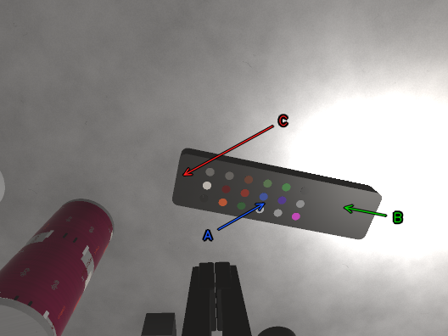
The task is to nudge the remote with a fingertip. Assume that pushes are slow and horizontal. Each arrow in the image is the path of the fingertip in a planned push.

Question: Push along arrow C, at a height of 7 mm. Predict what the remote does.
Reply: It slides, and turns counterclockwise by about 15° (seen from above).
